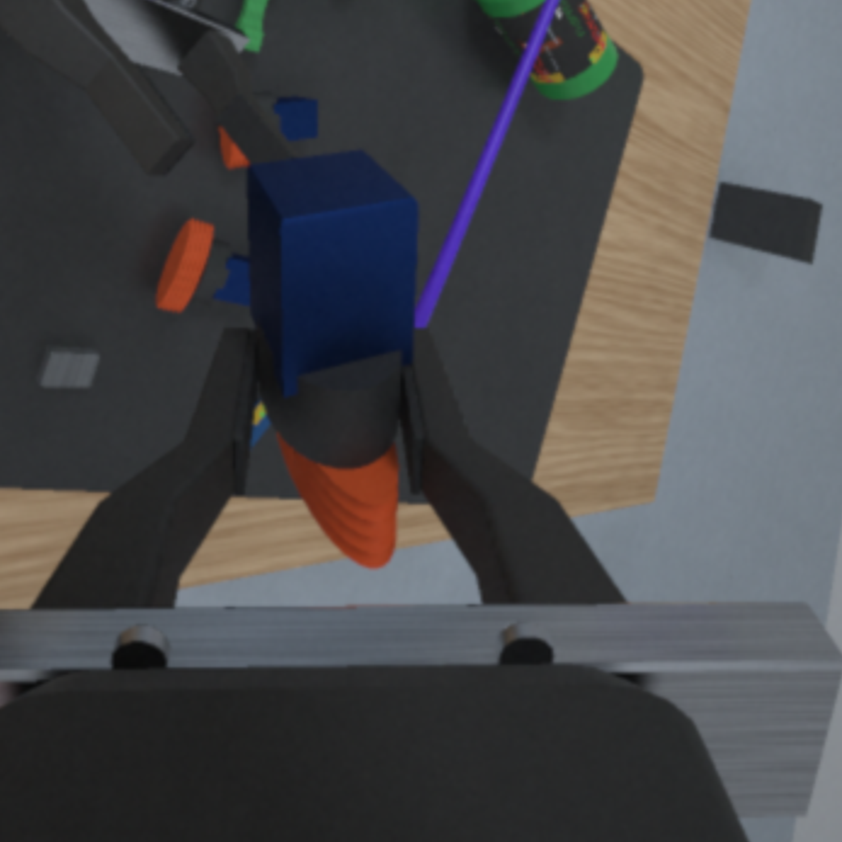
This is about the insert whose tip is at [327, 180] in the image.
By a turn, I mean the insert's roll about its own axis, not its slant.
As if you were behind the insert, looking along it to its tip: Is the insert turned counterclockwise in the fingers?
no
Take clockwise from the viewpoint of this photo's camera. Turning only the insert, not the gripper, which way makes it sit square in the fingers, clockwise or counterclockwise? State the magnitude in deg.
clockwise, 19°
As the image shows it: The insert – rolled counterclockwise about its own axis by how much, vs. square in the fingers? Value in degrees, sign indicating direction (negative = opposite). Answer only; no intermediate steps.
19
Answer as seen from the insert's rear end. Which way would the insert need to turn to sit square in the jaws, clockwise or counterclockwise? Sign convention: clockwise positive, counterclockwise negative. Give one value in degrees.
-19
